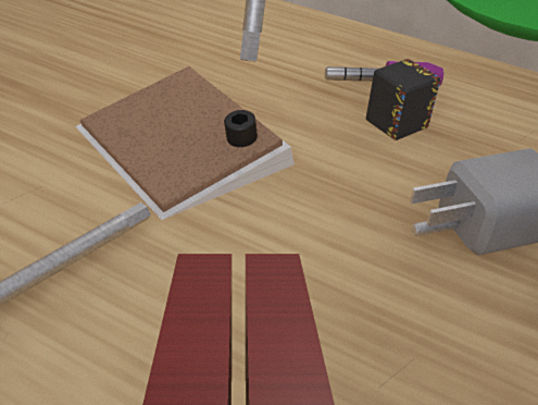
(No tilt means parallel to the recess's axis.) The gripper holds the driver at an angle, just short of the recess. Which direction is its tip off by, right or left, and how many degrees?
Left, 14 degrees
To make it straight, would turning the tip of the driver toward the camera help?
No
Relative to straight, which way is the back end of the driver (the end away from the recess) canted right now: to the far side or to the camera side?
Far side
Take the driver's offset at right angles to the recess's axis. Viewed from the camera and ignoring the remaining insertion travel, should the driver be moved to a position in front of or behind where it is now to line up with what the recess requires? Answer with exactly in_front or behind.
behind
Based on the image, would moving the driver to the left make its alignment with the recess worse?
No
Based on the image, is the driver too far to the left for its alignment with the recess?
No
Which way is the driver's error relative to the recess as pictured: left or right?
Right
